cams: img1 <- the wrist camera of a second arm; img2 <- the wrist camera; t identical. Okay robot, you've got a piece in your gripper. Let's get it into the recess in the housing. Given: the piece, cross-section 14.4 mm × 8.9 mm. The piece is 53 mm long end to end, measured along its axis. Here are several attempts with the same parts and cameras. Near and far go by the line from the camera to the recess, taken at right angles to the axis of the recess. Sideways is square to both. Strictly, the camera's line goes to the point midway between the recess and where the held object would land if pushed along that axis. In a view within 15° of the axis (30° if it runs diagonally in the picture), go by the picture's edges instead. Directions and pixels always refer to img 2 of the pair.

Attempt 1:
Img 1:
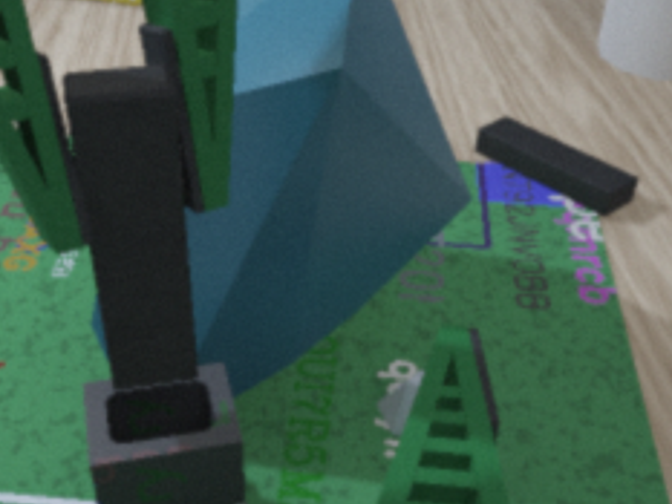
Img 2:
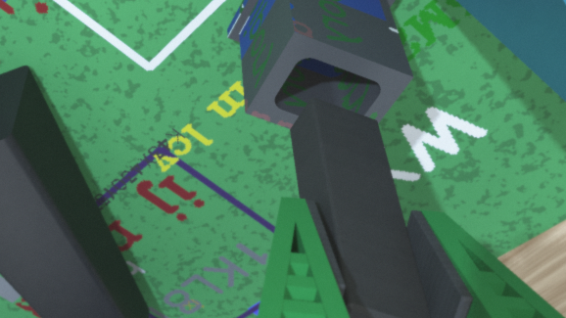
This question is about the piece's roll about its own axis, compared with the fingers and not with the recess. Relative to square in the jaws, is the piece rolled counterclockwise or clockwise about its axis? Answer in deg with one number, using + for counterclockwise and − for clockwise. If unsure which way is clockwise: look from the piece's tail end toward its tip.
-17
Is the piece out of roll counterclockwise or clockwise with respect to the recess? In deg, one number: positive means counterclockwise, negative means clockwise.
0
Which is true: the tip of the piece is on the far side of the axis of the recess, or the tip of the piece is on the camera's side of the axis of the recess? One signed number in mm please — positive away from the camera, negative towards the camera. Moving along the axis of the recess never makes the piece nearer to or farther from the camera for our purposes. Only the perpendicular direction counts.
-0.2
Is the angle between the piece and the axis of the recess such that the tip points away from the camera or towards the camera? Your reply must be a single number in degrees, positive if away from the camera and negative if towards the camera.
0
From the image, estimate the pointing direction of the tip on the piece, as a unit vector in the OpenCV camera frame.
[0.08, -0.69, 0.72]
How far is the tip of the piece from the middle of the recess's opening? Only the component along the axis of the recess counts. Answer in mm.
9.9 mm

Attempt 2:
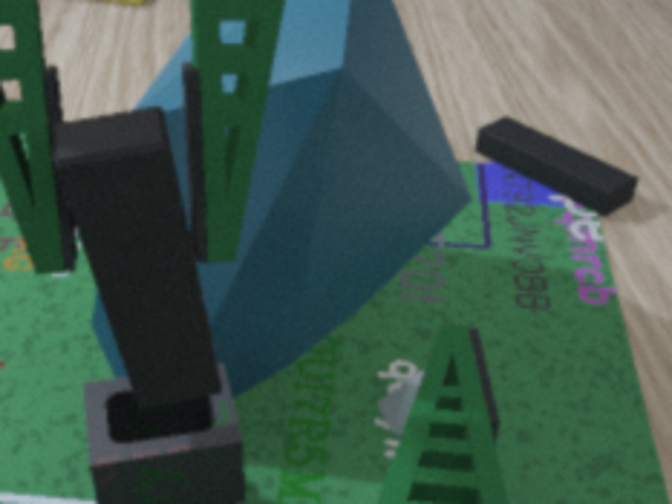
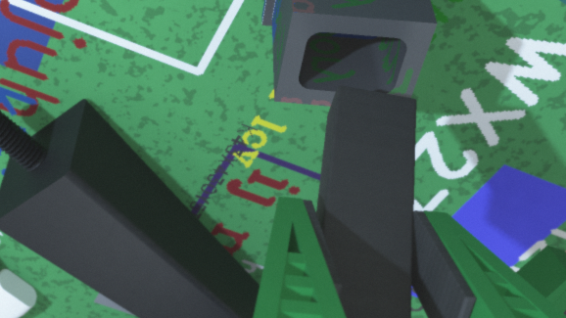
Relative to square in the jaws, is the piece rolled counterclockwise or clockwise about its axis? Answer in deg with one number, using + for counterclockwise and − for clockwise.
1
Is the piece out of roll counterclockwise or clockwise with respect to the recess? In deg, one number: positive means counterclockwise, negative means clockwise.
-2
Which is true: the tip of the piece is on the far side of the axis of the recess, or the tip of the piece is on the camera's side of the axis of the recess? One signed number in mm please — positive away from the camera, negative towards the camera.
4.0
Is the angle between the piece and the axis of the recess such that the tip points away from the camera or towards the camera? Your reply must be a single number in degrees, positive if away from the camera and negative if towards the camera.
-6
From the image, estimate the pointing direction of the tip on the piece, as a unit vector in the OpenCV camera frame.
[0.24, -0.78, 0.57]
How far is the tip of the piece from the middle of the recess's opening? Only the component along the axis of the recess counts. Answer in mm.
8.9 mm

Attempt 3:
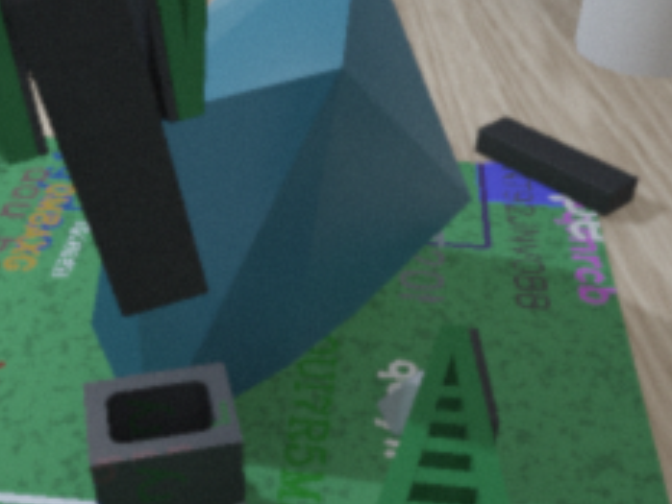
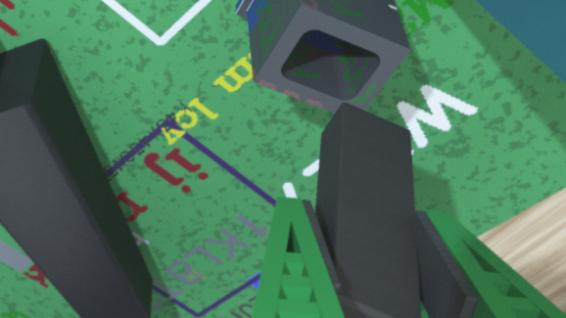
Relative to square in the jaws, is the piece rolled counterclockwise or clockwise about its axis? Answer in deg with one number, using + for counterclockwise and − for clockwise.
-15
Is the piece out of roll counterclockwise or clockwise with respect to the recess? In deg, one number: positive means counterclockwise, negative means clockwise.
3
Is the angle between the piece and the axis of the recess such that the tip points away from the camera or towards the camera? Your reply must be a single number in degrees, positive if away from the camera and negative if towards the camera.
5
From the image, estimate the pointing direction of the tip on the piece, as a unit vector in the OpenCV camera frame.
[0.24, -0.64, 0.72]
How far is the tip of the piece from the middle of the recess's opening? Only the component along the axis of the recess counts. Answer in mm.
24.7 mm

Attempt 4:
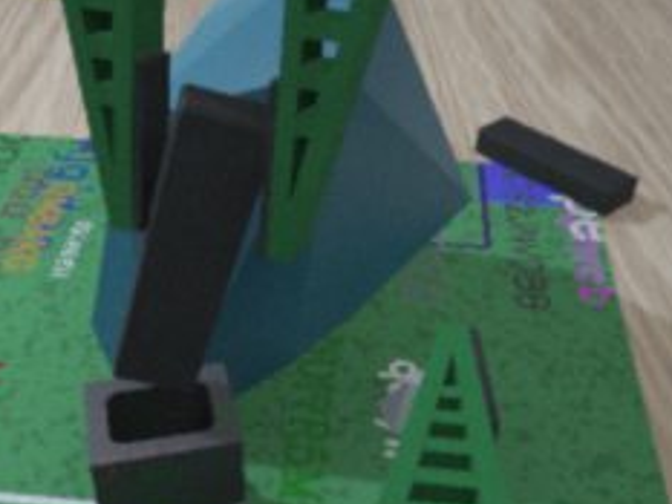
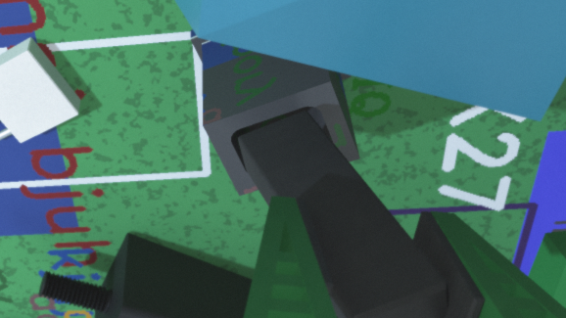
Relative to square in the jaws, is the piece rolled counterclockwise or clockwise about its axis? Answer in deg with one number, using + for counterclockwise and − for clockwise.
22
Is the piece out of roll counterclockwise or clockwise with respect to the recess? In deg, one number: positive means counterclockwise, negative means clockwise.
-9
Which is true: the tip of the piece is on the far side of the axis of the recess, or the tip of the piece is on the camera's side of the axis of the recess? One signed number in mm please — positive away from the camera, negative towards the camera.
-5.0
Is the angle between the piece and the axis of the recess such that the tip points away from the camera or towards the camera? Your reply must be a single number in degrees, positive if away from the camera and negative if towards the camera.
3
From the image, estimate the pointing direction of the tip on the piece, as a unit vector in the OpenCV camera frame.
[-0.19, -0.59, 0.79]
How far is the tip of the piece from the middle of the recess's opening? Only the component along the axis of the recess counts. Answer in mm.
5.1 mm
